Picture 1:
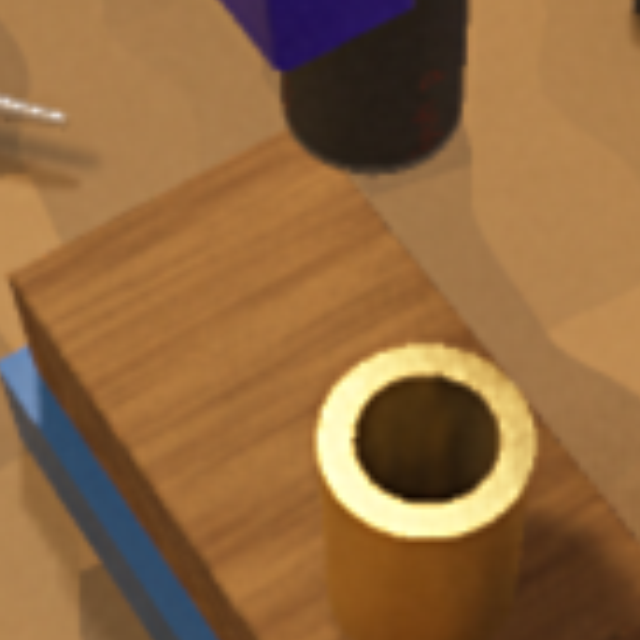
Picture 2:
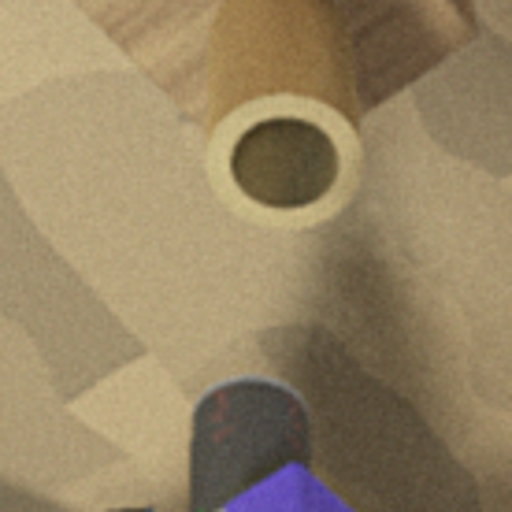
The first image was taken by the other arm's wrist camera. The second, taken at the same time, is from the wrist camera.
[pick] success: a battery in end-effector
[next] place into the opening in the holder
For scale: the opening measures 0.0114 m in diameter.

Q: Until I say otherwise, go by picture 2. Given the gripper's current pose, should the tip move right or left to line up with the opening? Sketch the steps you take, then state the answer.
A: Tip at (250, 418), opening at (284, 163)
Gap along the axis ≈ 40.3 mm
Pushed straight in, it lands at (247, 169)
Its miss has a component of 37.5 px left
Scale that way ≈ 9.57 px/mm
Offset = 37.5 / 9.57 = 3.9 mm
Answer: Right

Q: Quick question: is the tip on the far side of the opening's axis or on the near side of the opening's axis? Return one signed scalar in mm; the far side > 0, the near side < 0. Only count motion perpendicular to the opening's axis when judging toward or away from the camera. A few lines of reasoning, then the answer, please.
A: Picture 2: tip at (250, 418), opening at (284, 163)
Picture 1: tip at (372, 105), opening at (426, 438)
Let g be the gap along the axis, d the offset away from picture 2's camera, and s the offset to the right in picture 2
s ≈ -3.9 mm
In picture 2 it looks 22.1 mm out along the axis: 0.54 g + 0.84 d + 0.02 s = 22.1
In picture 1 it looks 19.0 mm out along the axis: 0.48 g - 0.88 d - 0.04 s = 19.0
Solving: g = 40.2 mm, d = 0.5 mm
Answer: 0.5
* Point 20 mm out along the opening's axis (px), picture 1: (432, 294)
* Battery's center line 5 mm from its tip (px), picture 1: (372, 48)
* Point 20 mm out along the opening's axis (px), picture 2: (289, 276)
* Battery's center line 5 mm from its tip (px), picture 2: (250, 455)
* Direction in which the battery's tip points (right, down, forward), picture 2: [-0.08, -0.67, 0.74]
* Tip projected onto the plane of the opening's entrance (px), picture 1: (374, 441)

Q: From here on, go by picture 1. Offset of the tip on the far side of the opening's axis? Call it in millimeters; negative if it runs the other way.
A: -0.3

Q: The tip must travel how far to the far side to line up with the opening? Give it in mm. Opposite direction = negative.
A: 0.3
